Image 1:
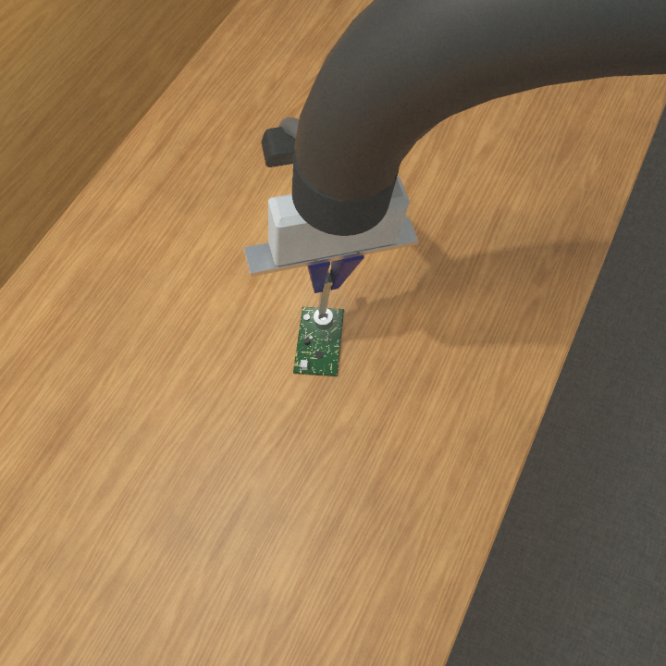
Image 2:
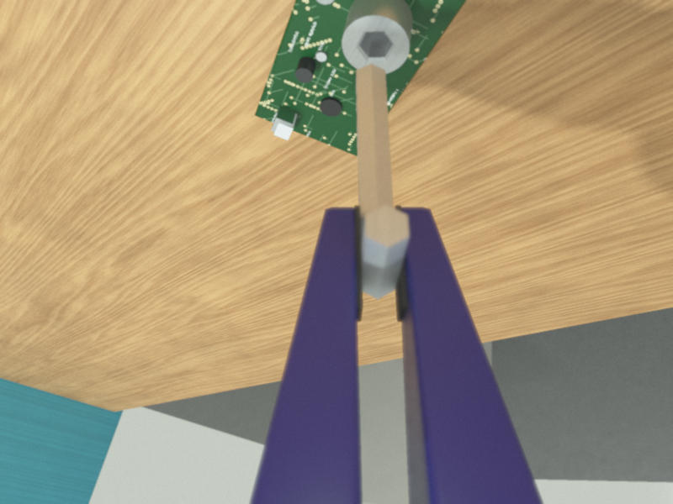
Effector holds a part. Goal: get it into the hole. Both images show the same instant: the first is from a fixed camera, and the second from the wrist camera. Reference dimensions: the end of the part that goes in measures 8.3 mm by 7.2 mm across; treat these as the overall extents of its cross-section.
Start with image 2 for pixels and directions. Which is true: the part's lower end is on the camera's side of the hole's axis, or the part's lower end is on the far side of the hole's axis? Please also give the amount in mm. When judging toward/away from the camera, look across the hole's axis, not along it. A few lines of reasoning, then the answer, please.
Image 2: leading end at [370, 74], hole at [375, 46]
Image 1: leading end at [322, 310], hole at [323, 316]
Let g be the gap along the axis, d the offset away from image 2's camera, and s the offset to the right in image 2
s ≈ 0.0 mm
In image 2 it looks 6.7 mm out along the axis: 0.6 g + 0.8 d = 6.7
In image 1 it looks 5.5 mm out along the axis: 0.48 g - 0.88 d + 0.01 s = 5.5
Solving: g = 11.3 mm, d = -0.1 mm
Final answer: 0.1 mm to the camera's side
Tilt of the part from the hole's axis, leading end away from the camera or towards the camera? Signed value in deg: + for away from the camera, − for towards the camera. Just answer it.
-3
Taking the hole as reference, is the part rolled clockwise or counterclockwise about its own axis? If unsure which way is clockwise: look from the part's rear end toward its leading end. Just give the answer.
Counterclockwise
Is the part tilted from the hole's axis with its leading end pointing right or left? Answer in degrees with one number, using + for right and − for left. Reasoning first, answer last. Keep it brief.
Leading end at [370, 74]
50 mm back along its center line: [377, 250]
If it were straight, that would be at [340, 239]
The difference has a component of 39.1 px right
At about 4.88 px/mm, that's 39.1 / 4.88 = 8.0 mm
Its rear end leans asin(8.0 / 50) = 9° that way, so its leading end points left
Final answer: -9
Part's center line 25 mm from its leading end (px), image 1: [324, 297]
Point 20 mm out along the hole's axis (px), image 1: [321, 305]
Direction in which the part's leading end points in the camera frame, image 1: [-0.09, 0.43, 0.90]
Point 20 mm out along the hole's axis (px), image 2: [365, 98]
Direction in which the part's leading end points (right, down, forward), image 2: [0.00, -0.89, 0.45]
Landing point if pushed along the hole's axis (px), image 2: [375, 46]
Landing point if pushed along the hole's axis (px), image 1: [323, 316]
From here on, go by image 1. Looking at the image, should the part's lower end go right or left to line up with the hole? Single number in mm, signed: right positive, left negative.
0.0
